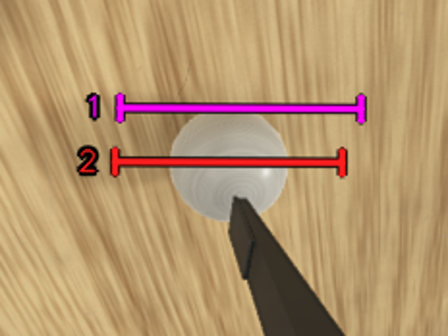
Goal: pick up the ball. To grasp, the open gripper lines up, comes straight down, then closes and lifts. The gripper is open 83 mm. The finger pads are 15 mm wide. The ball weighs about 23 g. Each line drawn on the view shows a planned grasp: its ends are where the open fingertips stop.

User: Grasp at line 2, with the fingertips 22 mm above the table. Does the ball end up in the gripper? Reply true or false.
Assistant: true
